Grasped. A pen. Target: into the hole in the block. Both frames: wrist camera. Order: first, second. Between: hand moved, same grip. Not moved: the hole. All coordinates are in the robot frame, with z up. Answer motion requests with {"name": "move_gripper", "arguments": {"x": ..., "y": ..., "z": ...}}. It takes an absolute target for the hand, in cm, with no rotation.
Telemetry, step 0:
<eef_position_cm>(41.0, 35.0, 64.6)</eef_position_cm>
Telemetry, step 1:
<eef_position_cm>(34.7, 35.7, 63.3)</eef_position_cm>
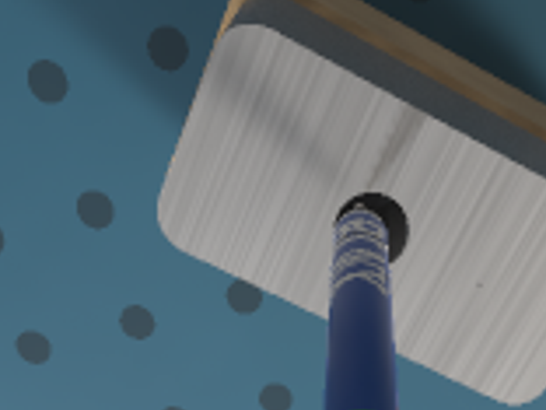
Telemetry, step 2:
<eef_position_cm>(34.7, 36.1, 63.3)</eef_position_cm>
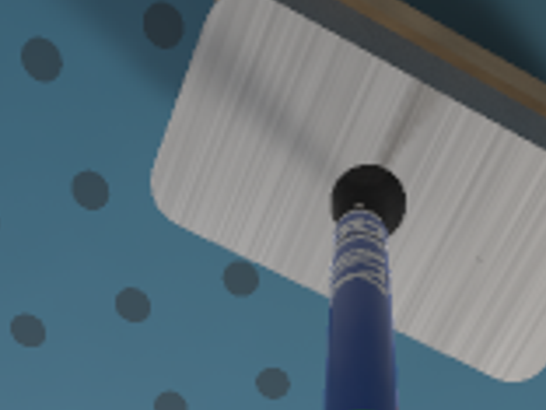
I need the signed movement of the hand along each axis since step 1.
(0.0, 0.4, 0.0)
